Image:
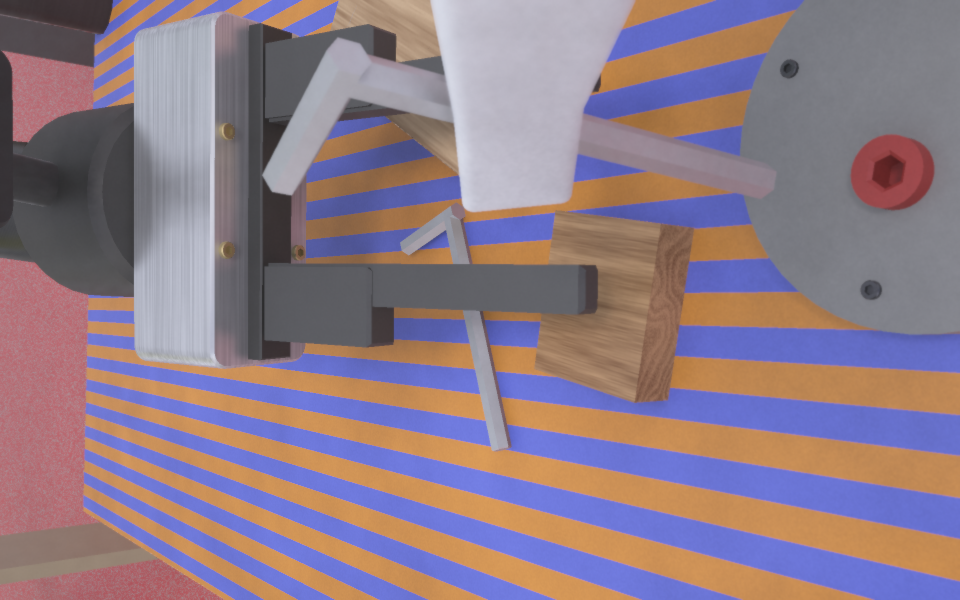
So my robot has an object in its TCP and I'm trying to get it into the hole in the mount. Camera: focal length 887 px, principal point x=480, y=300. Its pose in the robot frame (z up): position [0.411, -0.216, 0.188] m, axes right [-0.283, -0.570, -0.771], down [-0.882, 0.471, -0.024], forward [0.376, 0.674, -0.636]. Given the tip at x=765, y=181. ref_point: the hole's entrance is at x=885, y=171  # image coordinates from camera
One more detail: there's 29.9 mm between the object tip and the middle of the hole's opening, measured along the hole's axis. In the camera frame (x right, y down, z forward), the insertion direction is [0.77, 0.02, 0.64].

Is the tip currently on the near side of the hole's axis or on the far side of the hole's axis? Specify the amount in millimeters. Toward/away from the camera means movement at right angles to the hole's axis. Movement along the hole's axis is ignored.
6.1 mm to the far side
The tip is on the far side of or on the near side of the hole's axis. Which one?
far side
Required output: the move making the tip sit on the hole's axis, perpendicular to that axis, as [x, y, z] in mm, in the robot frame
[0.3, -9.0, 0.0]
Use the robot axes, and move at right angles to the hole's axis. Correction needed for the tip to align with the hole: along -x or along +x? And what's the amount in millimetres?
0.3 mm +x
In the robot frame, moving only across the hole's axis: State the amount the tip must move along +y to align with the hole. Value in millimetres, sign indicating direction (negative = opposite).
-9.0
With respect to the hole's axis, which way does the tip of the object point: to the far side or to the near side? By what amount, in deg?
13° to the near side
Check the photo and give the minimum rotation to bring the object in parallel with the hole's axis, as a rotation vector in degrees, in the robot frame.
[8, -11, 0]
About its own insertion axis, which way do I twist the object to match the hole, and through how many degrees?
Clockwise, through 3 degrees.
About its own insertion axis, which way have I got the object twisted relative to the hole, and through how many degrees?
Counterclockwise, through 3 degrees.
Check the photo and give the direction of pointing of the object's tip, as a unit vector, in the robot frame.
[-0.19, -0.13, -0.97]
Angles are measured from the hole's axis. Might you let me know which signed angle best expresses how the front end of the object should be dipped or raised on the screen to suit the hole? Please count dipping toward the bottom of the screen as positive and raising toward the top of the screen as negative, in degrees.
-2°
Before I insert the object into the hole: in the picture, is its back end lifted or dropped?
Lifted
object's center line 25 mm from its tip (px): x=657, y=153
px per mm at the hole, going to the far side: 4.9
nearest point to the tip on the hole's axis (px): x=804, y=151
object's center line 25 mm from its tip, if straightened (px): x=679, y=165
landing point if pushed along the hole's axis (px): x=847, y=197
